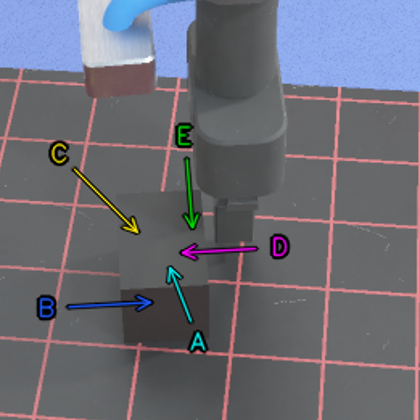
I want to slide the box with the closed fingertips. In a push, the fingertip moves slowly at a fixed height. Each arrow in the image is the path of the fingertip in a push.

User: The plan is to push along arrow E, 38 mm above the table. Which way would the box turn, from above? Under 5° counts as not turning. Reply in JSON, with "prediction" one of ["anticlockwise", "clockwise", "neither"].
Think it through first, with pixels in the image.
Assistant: The push goes from (186, 159) to (192, 227).
In the image, it goes mostly down.
The center of mass is at (162, 266). Projected to the push's height, it's at (161, 249).
The push's line passes right of the center of mass.
Pushing down, right of the center of mass, turns it clockwise.
Answer: {"prediction": "clockwise"}
